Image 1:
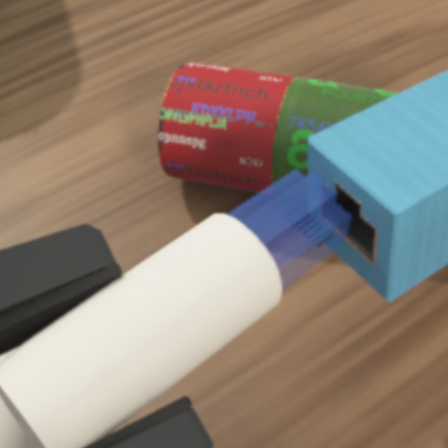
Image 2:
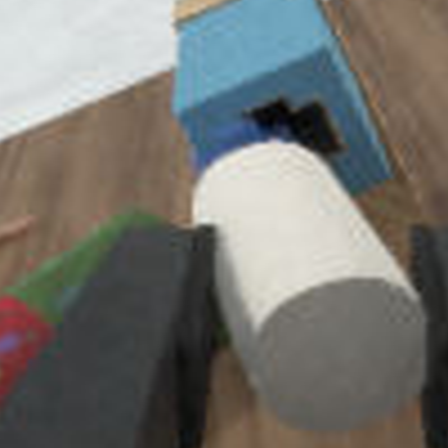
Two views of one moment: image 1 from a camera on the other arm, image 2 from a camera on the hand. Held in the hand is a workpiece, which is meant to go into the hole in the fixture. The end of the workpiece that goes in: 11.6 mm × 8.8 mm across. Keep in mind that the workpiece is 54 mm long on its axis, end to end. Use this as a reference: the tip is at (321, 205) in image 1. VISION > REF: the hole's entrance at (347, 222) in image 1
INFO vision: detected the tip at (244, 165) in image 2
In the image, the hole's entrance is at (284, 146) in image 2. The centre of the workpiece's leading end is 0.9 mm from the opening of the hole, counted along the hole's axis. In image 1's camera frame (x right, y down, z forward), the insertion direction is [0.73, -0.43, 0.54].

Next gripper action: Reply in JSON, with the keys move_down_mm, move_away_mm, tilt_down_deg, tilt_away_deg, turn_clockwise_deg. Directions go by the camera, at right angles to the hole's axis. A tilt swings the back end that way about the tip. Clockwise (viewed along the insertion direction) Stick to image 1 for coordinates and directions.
{"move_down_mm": 4.1, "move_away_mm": -2.9, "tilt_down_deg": -6, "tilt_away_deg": 5, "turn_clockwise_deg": -9}
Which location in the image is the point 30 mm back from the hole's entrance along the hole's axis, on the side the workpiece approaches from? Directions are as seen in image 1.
(173, 323)
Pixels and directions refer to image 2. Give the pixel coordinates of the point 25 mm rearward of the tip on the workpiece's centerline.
(280, 237)
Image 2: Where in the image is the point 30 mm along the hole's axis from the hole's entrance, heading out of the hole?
(302, 250)
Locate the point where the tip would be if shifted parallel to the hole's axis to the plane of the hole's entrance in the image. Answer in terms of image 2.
(244, 162)
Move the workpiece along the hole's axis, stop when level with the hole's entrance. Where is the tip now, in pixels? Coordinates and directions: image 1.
(326, 202)
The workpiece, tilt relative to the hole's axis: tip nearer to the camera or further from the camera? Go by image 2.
further
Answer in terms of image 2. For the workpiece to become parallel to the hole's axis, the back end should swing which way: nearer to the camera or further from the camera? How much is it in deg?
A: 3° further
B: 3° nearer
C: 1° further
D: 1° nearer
A
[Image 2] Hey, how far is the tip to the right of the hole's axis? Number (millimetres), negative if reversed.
-5
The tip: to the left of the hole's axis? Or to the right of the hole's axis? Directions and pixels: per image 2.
left
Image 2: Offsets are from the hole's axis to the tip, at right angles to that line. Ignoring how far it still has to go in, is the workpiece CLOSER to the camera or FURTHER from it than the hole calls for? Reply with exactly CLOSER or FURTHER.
FURTHER
